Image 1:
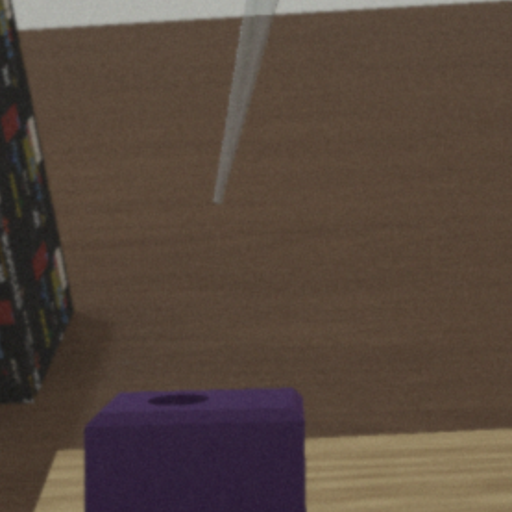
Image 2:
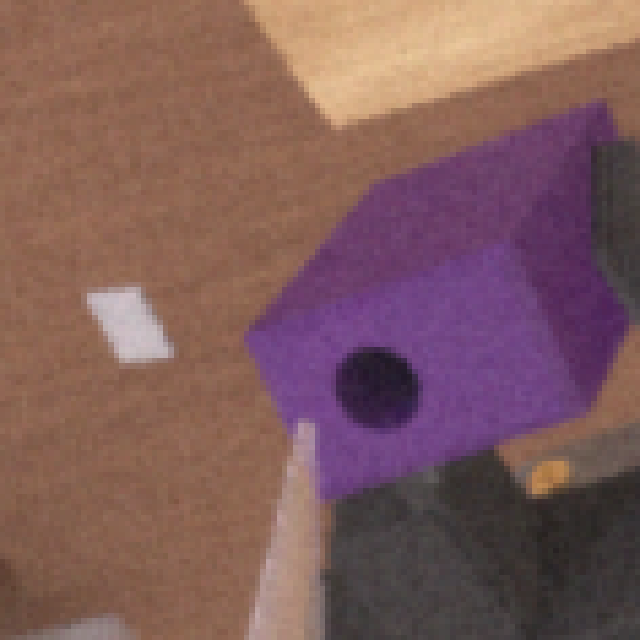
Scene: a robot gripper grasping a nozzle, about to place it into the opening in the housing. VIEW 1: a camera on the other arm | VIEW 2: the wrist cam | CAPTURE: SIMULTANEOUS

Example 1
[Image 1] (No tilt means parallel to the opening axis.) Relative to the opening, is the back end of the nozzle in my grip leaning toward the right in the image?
Yes

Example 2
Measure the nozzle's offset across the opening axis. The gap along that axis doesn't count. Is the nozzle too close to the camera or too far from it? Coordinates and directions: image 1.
Too far

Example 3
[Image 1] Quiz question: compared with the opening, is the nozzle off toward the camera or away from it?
Away from it

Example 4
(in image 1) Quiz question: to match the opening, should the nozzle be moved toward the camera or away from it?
Toward it

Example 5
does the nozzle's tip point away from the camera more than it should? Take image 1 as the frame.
yes

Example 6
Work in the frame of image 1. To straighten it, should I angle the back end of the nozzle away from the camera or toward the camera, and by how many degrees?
Away from the camera, 8 degrees

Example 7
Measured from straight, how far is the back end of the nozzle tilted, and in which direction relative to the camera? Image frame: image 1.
8°, toward the camera

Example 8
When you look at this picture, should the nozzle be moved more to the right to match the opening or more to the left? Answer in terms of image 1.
left

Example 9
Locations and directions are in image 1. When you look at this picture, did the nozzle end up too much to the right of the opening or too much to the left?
right
